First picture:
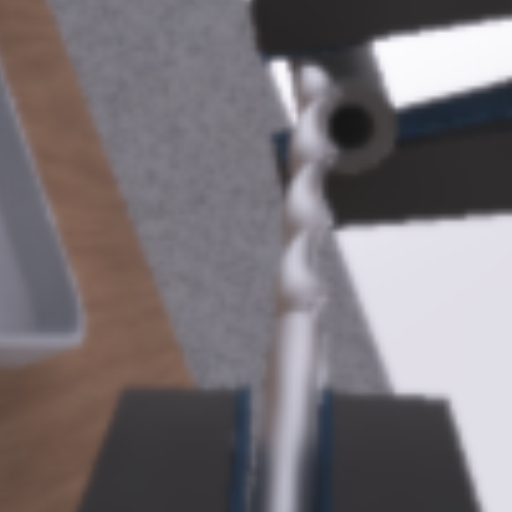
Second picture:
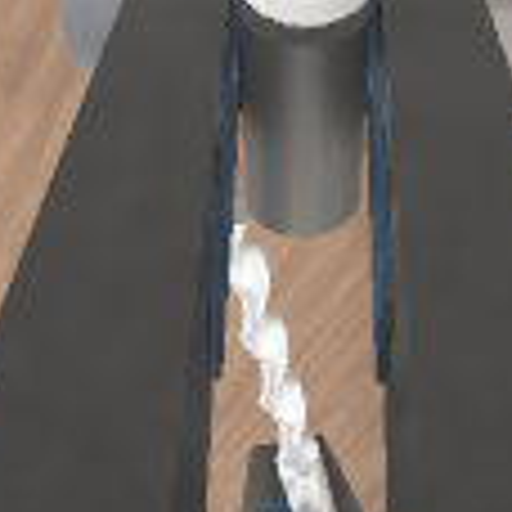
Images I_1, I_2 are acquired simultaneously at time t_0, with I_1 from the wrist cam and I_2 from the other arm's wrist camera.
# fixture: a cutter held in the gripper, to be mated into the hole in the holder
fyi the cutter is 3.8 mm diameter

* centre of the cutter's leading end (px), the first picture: (319, 82)
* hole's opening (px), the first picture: (348, 128)
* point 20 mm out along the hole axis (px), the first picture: (371, 217)
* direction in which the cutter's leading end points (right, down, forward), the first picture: [0.07, -0.63, 0.78]
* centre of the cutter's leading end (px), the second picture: (226, 210)
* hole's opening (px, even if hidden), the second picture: (301, 198)
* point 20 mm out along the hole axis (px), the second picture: (298, 384)
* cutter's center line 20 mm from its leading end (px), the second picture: (270, 361)
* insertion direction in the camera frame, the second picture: [0.01, -0.79, -0.61]
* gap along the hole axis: 3 mm
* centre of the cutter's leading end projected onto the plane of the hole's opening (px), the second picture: (225, 178)
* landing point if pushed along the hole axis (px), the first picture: (317, 70)
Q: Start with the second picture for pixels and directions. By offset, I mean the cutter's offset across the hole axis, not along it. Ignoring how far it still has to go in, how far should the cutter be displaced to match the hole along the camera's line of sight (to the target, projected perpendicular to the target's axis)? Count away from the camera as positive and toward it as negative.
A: -2 mm
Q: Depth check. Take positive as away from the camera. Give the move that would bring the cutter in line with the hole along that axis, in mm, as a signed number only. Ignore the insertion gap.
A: -2
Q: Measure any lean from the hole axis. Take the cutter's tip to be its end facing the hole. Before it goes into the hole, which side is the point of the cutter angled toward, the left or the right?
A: It's angled toward the left.
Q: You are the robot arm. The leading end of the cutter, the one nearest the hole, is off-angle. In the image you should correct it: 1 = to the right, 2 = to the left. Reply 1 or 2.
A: 1
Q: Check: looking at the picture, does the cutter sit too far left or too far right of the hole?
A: Too far left
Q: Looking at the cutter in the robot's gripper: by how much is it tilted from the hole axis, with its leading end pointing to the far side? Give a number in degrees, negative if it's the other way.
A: -7.4
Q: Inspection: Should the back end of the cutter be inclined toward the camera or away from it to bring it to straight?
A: The back end should be inclined 7.4° toward the camera.
